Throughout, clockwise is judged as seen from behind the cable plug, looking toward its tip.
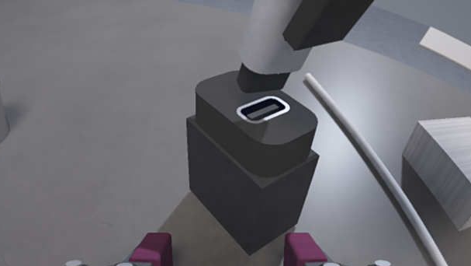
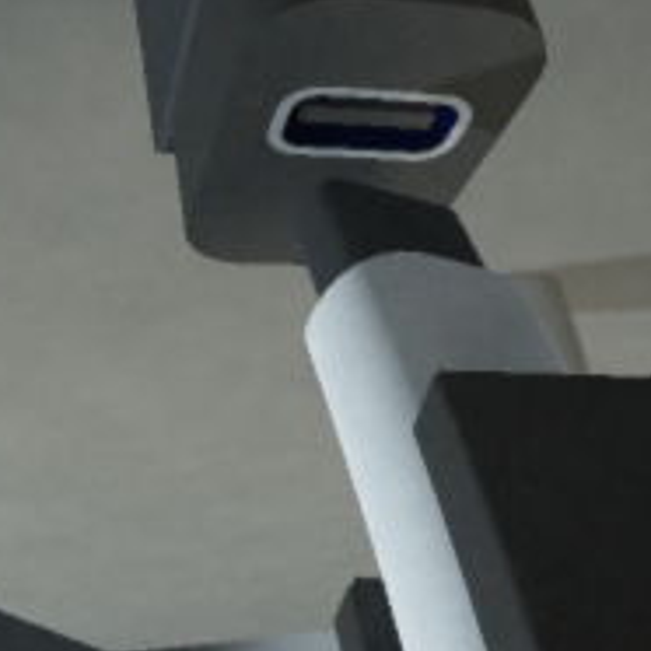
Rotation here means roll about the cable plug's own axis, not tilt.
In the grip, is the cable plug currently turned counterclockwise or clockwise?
clockwise

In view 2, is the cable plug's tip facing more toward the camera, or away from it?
away

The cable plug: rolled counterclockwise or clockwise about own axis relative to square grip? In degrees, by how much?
15 deg clockwise
